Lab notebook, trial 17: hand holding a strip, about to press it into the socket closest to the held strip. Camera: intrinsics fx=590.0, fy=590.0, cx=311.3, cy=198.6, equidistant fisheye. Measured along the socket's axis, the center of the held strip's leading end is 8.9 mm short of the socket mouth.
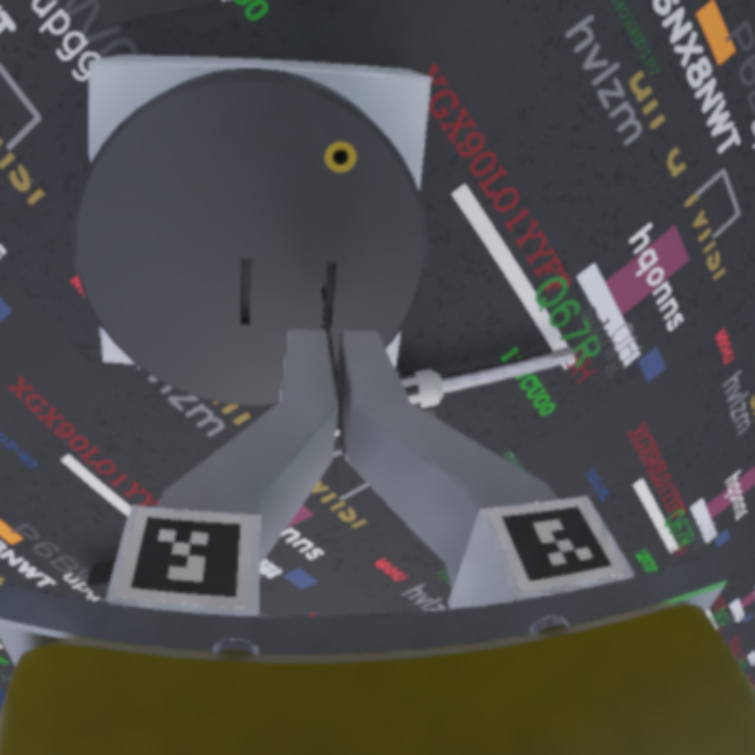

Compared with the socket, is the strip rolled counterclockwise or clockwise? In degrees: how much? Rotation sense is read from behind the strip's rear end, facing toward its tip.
Counterclockwise, 9°
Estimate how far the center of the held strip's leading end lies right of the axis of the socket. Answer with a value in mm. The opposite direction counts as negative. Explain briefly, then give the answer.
Tip at [325, 311], socket at [329, 296]
Gap along the axis ≈ 8.9 mm
Pushed straight in, it lands at [322, 296]
Its miss has a component of 6.4 px left
Scale that way ≈ 3.65 px/mm
Offset = 6.4 / 3.65 = 1.8 mm
Final answer: -1.8
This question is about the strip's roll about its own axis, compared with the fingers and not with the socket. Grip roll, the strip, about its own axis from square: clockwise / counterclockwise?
Counterclockwise
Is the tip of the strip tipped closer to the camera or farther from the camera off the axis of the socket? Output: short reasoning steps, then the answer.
Tip at [325, 311]
30 mm back along its center line: [334, 378]
If it were straight, that would be at [334, 374]
The difference has a component of 3.6 px farther from the camera
At about 3.79 px/mm, that's 3.6 / 3.79 = 0.9 mm
Its rear end leans asin(0.9 / 30) = 2° that way, so its tip points closer to the camera
Final answer: Closer
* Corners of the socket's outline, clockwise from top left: [327, 262], [336, 263], [330, 327], [322, 327]
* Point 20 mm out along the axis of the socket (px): [335, 331]
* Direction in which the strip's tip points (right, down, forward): [-0.05, -0.31, 0.95]
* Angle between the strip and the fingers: 3°
